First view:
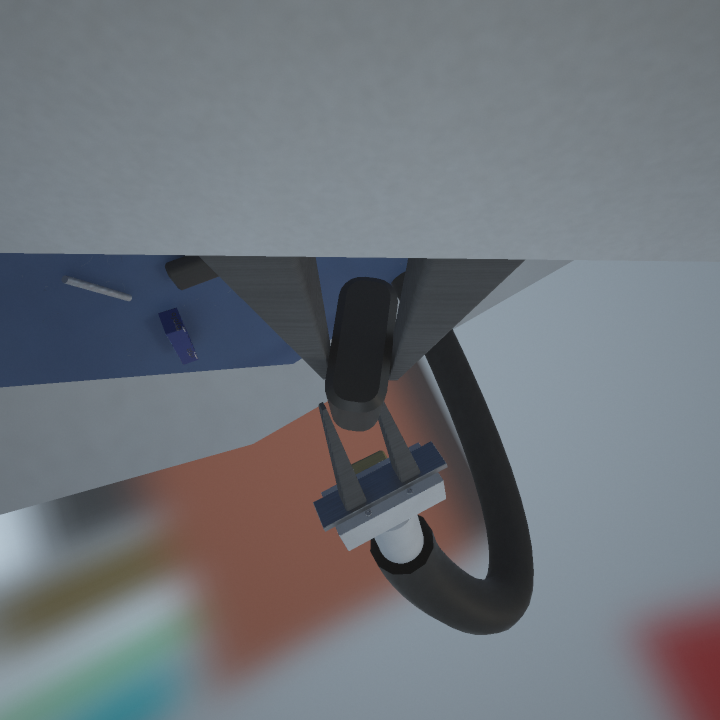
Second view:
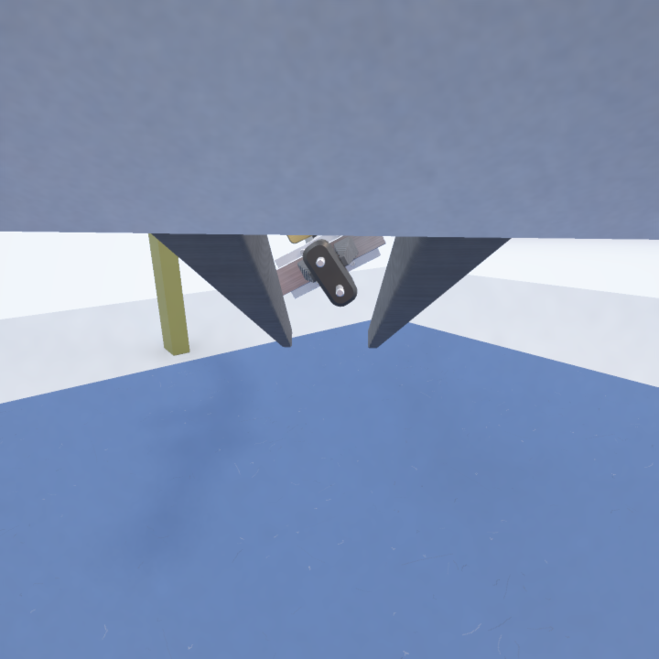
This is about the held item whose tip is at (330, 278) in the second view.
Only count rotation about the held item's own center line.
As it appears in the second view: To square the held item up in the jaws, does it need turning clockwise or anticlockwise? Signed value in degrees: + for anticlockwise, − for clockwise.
-7

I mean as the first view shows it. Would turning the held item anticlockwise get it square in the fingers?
yes
